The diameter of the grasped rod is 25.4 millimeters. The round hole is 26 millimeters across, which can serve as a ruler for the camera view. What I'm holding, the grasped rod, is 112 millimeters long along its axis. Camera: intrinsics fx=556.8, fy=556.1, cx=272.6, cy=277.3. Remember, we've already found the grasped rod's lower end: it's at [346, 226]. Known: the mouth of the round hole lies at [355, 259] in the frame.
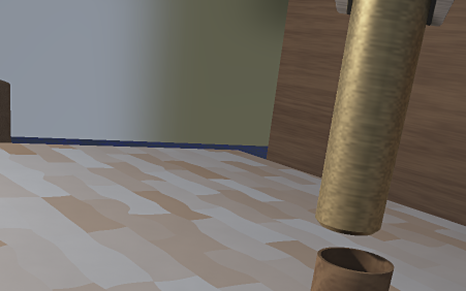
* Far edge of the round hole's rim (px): [357, 250]
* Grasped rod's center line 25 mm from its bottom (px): [359, 161]
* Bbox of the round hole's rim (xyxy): [320, 248, 390, 272]
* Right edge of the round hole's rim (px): [390, 266]
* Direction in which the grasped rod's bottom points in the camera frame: [-0.14, 0.92, 0.37]
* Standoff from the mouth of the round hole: 8.5 mm
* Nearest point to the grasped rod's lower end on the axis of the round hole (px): [360, 237]
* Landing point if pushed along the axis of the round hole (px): [342, 247]
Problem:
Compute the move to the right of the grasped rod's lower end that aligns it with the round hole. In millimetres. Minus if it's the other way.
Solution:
5.6
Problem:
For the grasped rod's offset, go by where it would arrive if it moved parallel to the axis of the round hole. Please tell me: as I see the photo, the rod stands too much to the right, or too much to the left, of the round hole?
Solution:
Too much to the left
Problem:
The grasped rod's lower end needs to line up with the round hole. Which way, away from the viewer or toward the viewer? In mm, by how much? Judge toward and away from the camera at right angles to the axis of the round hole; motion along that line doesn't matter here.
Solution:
12.2 mm toward
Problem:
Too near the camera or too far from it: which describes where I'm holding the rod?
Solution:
Too far from it.
